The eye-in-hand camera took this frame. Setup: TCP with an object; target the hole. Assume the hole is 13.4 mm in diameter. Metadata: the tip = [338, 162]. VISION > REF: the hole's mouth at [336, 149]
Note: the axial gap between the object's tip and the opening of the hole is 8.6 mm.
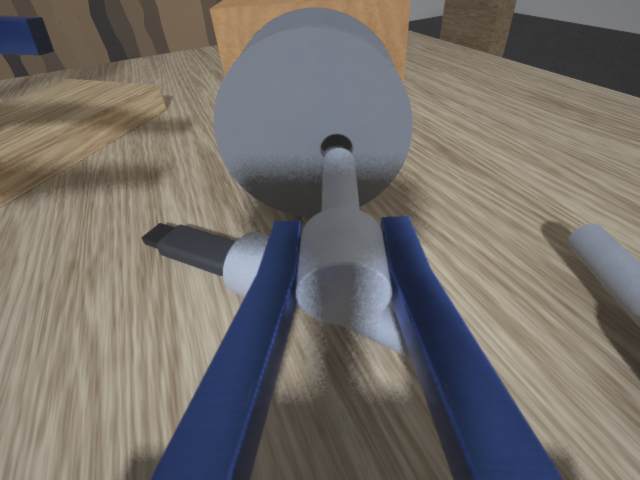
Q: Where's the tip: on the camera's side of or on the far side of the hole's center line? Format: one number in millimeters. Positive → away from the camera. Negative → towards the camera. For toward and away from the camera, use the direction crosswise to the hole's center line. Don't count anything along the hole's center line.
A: 1.3
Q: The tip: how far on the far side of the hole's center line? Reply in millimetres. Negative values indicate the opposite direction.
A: 1.3
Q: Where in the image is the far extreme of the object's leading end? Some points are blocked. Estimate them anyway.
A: [339, 176]
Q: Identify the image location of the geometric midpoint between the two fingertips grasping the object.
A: [341, 230]
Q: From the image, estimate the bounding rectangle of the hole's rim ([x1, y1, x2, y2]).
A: [320, 134, 352, 163]
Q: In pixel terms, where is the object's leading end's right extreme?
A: [354, 161]
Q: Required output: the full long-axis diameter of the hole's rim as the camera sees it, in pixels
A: 32 px
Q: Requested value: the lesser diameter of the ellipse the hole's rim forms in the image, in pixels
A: 29 px
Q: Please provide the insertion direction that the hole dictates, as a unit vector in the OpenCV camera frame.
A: [0.02, -0.66, 0.75]
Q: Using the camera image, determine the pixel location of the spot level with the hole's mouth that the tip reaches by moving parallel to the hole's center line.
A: [338, 152]
